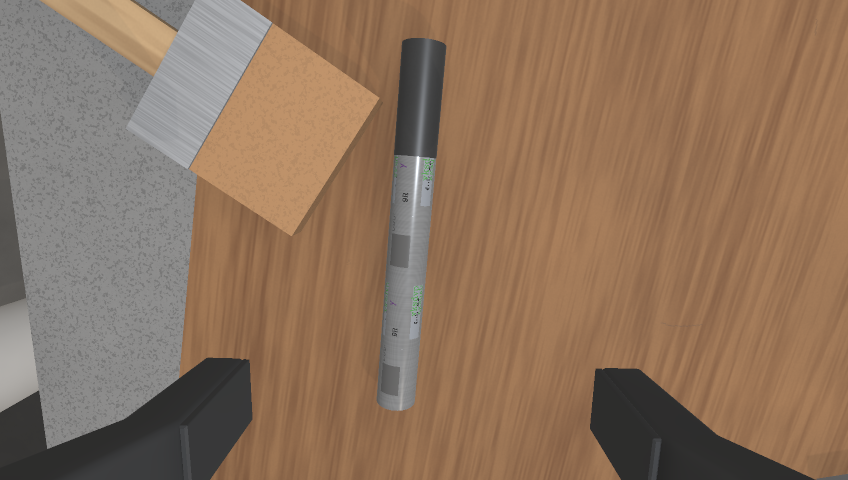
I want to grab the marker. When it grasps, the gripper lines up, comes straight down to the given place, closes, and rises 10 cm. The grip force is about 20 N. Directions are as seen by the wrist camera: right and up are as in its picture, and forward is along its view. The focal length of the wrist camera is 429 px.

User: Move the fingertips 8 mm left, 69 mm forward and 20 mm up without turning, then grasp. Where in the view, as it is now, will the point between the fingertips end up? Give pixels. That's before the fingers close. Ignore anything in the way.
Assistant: [403, 283]

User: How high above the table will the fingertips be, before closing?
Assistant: 6 mm

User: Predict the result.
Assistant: It's held firmly, and lifts cleanly.

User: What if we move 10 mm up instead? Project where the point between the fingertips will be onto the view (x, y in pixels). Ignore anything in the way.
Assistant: [421, 352]

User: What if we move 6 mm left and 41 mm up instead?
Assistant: [395, 223]

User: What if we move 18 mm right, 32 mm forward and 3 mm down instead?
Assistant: [478, 367]

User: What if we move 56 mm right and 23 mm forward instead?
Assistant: [613, 365]

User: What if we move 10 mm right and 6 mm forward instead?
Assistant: [460, 385]

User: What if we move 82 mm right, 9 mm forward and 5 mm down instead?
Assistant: [734, 400]

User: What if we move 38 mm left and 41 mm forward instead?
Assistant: [307, 350]
